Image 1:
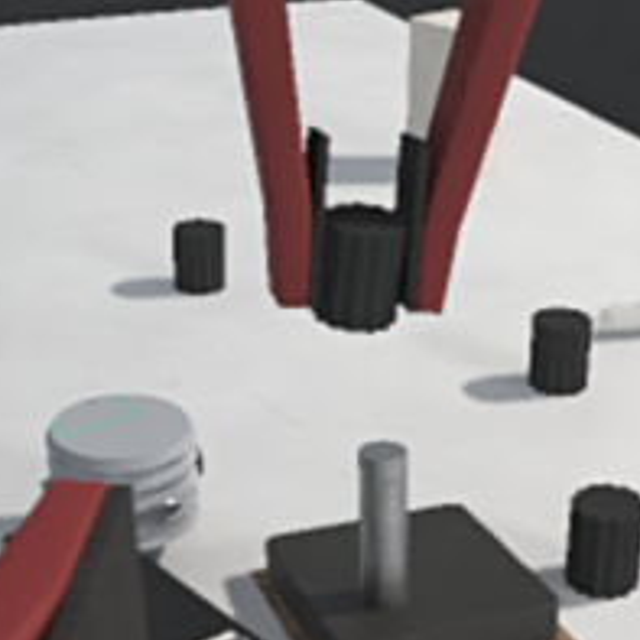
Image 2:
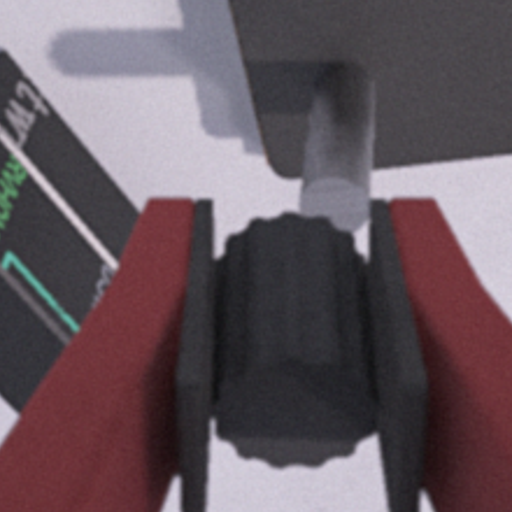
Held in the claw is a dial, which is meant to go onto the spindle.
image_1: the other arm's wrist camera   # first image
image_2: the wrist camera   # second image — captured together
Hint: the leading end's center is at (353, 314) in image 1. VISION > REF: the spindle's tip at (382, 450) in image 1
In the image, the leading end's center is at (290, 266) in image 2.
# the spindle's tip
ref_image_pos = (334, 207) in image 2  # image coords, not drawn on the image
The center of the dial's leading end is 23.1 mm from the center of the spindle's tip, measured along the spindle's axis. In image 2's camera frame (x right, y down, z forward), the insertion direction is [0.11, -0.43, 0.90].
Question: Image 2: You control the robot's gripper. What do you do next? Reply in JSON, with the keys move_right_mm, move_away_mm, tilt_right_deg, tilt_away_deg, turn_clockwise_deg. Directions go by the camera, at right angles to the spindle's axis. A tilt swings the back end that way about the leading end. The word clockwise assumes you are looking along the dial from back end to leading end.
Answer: {"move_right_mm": 4.2, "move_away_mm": 8.4, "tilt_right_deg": -7, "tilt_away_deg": -7, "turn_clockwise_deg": 0}

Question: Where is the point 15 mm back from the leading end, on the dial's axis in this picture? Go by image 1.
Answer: (362, 237)

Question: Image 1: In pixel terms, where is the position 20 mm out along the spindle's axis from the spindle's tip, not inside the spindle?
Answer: (381, 346)

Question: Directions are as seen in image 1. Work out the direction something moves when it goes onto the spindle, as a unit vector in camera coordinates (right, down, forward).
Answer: [0.00, 0.96, 0.28]

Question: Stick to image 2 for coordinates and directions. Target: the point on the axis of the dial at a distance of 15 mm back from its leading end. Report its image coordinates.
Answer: (294, 383)

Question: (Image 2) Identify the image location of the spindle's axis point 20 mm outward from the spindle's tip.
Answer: (324, 314)

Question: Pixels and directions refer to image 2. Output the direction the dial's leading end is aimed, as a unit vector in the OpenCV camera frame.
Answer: [0.00, -0.54, 0.84]

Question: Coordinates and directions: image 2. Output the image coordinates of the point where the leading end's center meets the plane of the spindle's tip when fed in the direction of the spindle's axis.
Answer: (306, 147)

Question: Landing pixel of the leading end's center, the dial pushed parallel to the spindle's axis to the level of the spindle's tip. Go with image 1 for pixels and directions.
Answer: (355, 433)
